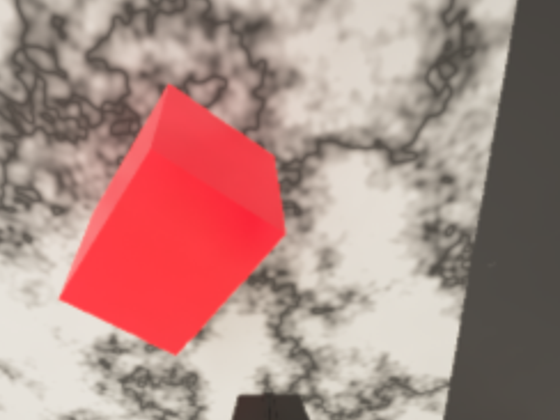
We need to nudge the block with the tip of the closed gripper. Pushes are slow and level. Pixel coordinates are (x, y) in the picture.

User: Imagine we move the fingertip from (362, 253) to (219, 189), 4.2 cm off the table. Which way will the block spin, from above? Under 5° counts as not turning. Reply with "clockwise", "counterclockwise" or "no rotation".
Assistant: counterclockwise
